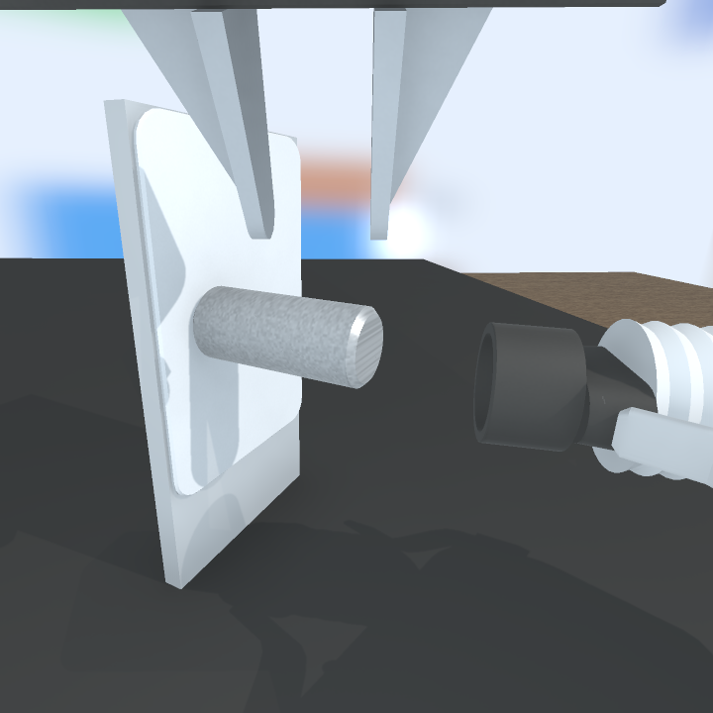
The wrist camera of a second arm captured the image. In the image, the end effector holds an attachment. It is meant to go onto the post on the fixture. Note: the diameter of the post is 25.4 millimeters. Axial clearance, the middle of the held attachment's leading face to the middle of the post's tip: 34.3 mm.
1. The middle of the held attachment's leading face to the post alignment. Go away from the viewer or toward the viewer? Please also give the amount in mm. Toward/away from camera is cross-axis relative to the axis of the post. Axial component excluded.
0.9 mm toward
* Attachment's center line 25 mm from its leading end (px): x=577, y=391
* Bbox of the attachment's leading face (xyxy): [473, 322, 495, 441]
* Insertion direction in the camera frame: [-0.91, -0.17, 0.39]
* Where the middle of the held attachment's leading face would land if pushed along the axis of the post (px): x=369, y=360
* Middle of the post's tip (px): x=370, y=348
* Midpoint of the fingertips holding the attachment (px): x=639, y=392

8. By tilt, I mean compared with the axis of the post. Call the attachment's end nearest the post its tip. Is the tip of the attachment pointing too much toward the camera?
Yes

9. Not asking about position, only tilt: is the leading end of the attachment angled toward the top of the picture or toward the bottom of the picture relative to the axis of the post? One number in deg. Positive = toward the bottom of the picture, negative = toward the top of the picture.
5

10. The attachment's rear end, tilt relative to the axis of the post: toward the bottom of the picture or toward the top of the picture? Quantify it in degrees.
5 deg up
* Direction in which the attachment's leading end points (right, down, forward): [-0.99, -0.09, 0.11]
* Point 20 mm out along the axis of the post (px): x=434, y=360
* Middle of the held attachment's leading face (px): x=483, y=381
